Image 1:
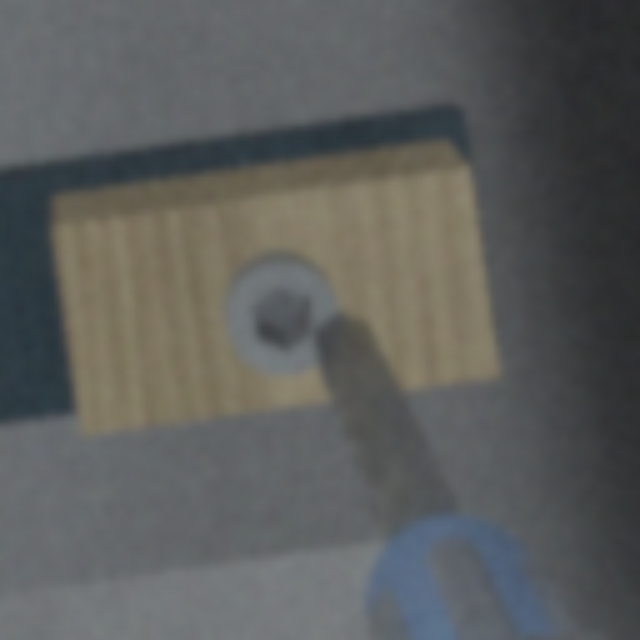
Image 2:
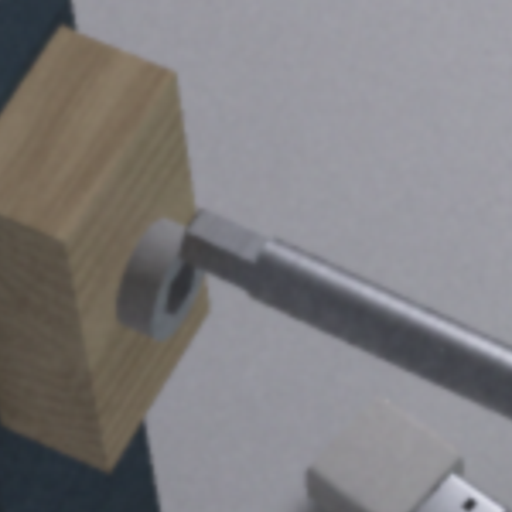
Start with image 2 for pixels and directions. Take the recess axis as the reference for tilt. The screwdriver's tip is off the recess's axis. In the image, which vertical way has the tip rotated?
Up

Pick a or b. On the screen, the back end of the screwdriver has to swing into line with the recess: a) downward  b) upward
b

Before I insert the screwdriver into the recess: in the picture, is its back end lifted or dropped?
Dropped

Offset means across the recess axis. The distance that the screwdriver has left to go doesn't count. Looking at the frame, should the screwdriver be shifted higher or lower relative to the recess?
Lower

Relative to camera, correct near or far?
Far
